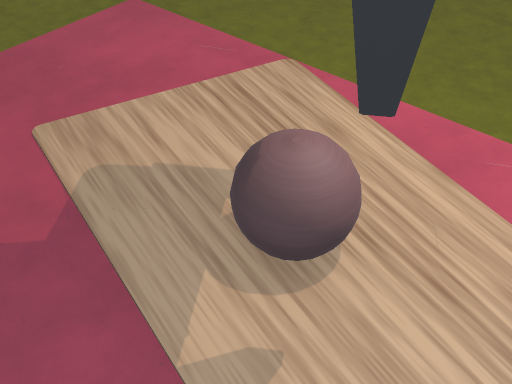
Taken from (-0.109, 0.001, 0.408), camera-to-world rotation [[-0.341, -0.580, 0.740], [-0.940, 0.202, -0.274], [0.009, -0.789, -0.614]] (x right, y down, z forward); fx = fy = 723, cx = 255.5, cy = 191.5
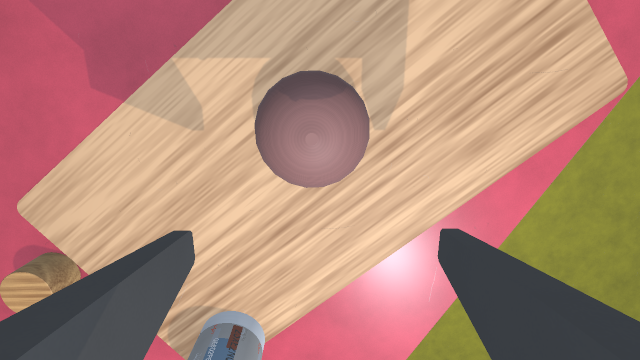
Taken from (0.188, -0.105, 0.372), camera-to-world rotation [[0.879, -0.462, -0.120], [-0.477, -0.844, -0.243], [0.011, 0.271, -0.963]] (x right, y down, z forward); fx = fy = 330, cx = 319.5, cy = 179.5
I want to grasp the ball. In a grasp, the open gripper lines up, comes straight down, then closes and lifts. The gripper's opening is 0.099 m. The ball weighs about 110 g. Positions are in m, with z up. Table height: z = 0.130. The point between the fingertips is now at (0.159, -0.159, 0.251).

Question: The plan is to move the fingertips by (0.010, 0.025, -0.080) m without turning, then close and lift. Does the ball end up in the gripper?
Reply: Yes.

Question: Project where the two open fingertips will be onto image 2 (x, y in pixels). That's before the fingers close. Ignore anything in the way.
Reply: (230, 145) and (392, 144)

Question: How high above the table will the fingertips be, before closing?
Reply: 0.041 m
